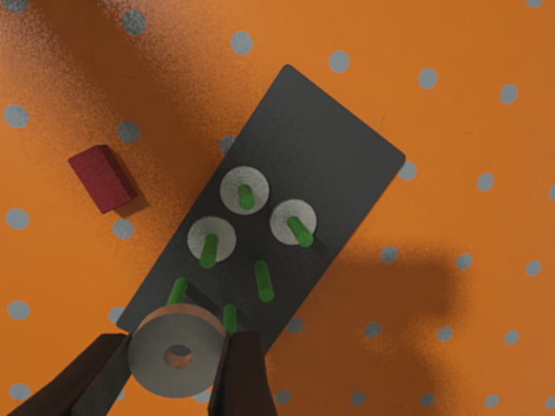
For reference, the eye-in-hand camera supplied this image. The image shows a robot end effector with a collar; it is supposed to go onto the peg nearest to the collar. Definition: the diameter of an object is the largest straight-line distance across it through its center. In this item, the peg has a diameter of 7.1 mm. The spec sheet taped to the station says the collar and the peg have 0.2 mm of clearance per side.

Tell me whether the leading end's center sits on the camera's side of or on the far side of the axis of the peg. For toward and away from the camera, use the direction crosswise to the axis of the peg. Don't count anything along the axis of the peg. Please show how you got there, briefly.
Leading end at (181, 344), peg at (207, 261)
Gap along the axis ≈ 56.0 mm
Pushed straight on, it lands at (200, 267)
Its miss has a component of 7.7 px away from the camera
Scale that way ≈ 2.11 px/mm
Offset = 7.7 / 2.11 = 3.6 mm
Answer: far side
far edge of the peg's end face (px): (205, 268)
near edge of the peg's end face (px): (209, 254)
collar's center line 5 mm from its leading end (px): (178, 356)
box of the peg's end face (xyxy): [199, 254, 215, 268]
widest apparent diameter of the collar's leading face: 93 px
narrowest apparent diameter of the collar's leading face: 81 px
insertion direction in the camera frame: [-0.13, -0.21, 0.97]
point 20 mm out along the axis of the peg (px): (203, 280)
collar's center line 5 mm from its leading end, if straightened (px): (178, 356)
